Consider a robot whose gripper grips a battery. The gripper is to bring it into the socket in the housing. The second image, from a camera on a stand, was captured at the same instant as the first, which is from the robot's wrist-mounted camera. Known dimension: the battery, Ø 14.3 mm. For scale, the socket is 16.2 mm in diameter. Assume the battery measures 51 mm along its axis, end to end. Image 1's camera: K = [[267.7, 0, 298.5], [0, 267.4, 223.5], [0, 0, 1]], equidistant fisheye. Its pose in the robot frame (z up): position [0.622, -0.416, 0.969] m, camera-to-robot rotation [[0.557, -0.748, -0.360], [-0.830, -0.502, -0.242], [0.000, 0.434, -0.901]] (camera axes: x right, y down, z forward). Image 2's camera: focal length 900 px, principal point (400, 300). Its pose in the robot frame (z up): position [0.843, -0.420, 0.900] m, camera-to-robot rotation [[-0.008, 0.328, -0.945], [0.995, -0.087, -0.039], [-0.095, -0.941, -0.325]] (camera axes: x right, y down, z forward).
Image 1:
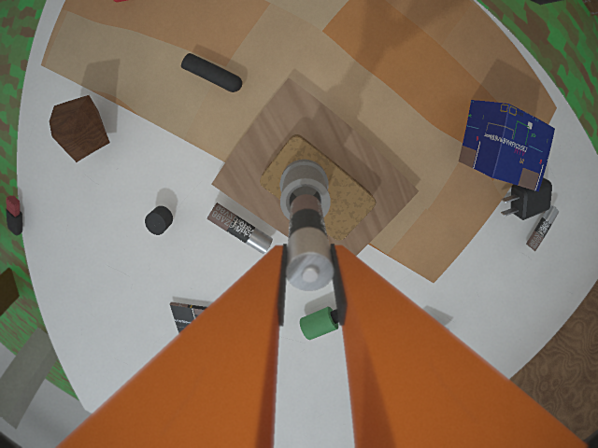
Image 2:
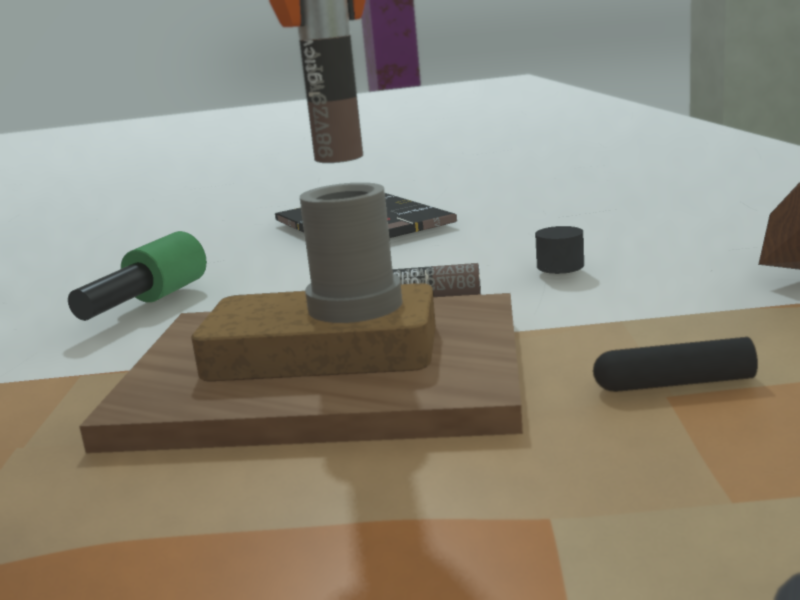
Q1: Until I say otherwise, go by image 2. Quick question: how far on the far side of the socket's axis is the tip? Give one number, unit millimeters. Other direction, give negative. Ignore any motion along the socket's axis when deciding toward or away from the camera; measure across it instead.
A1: -1
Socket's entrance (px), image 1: (305, 202)
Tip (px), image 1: (306, 208)
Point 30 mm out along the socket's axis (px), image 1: (307, 230)
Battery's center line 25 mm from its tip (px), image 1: (307, 234)
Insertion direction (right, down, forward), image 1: [0.00, -0.43, 0.90]
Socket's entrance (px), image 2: (341, 191)
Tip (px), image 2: (339, 158)
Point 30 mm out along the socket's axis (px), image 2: (329, 87)
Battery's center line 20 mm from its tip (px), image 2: (330, 88)
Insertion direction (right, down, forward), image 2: [0.09, 0.94, 0.33]
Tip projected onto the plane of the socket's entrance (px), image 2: (343, 192)
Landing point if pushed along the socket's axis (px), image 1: (305, 201)
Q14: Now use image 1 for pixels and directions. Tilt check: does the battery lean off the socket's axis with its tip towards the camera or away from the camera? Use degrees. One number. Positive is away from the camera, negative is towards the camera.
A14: 0
